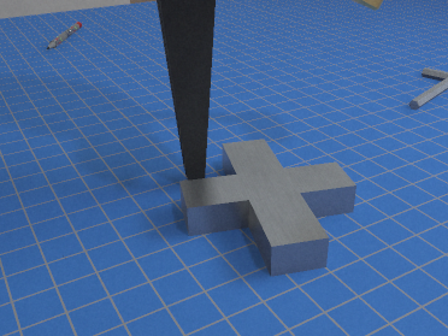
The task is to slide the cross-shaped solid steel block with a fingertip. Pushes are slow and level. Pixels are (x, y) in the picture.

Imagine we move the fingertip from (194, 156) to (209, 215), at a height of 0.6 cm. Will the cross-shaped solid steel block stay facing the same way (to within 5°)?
No
